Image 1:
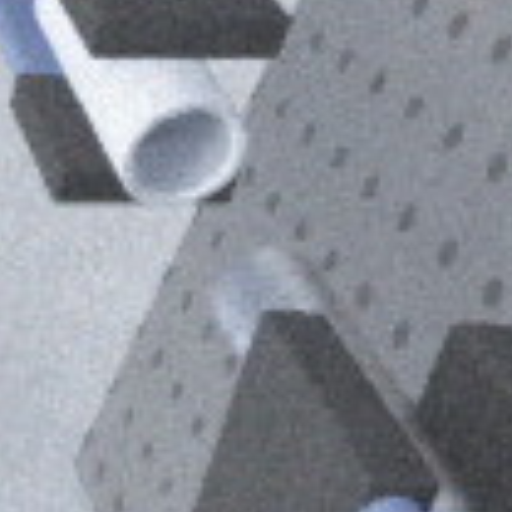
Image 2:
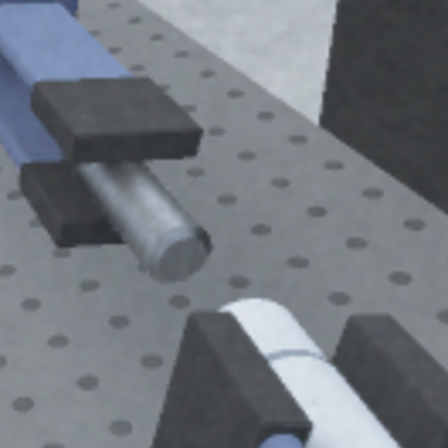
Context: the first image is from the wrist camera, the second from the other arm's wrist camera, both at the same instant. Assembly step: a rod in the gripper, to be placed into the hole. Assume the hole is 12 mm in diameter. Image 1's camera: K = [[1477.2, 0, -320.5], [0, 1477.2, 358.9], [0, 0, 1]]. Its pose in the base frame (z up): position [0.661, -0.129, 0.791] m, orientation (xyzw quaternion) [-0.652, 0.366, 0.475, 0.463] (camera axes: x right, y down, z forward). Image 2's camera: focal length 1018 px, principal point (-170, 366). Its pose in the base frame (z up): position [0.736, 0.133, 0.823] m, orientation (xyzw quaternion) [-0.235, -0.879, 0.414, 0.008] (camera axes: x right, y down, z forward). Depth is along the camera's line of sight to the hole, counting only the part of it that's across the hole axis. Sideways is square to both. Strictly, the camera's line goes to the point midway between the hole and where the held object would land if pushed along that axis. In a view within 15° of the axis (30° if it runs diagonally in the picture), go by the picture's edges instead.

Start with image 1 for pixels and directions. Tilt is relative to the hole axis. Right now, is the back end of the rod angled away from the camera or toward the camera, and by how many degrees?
Toward the camera, 8 degrees
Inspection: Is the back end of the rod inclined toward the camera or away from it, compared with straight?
The back end is inclined 8° toward the camera.
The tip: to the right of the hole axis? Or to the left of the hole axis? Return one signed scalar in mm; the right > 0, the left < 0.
-0.1
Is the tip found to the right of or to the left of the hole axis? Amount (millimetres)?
left, 0.1 mm
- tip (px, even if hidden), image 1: (261, 287)
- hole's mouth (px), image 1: (184, 155)
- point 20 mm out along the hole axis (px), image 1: (242, 252)
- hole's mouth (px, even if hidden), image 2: (241, 344)
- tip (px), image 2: (182, 259)
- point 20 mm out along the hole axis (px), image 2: (194, 278)
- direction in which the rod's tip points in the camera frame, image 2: [0.16, 0.61, -0.78]
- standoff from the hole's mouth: 26.4 mm
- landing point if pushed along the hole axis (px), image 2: (241, 343)
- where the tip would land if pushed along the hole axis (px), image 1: (184, 156)
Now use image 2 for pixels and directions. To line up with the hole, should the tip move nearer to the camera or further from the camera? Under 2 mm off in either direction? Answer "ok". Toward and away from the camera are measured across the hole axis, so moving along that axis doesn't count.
ok
